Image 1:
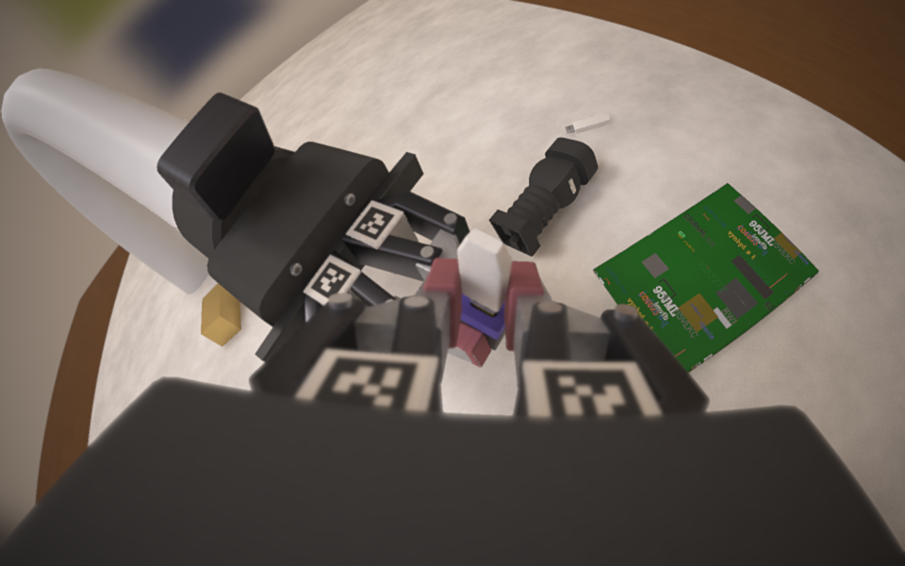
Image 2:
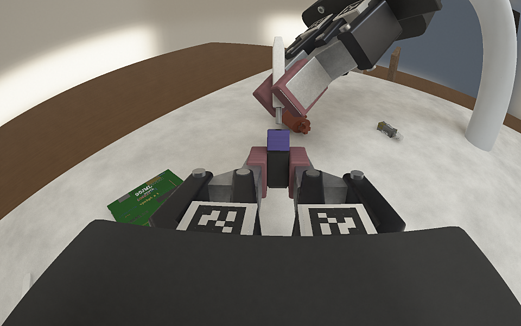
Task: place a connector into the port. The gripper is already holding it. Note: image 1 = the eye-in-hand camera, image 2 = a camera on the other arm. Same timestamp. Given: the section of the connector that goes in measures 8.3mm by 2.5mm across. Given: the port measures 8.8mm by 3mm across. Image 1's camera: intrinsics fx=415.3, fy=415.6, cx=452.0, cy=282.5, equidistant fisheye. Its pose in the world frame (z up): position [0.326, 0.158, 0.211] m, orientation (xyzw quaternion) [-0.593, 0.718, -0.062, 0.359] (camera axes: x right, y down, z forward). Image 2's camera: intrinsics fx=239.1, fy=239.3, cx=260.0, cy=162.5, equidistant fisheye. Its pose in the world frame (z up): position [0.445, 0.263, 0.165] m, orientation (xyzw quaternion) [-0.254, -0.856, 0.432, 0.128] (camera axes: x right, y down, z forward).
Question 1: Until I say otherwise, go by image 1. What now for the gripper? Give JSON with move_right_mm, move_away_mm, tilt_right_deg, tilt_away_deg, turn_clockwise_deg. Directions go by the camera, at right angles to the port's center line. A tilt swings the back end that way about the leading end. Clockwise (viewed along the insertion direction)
{"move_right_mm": 0.2, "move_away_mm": 0.0, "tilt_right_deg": 0, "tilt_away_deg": 0, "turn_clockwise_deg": 0}
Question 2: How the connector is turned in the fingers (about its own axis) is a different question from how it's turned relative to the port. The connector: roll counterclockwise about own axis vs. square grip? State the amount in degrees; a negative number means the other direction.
-28
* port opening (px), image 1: (483,307)
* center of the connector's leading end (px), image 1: (483,304)
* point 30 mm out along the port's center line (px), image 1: (485,262)
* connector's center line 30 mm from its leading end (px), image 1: (484,257)
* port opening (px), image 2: (278,129)
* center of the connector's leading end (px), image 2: (278,123)
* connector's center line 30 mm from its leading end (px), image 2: (278,55)
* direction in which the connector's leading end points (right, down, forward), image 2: [0.00, 0.98, 0.19]
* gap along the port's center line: 2.6 mm
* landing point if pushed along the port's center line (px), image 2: (278,129)
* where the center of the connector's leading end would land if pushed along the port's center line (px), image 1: (483,307)
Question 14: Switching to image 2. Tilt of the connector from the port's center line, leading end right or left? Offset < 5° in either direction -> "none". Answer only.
none
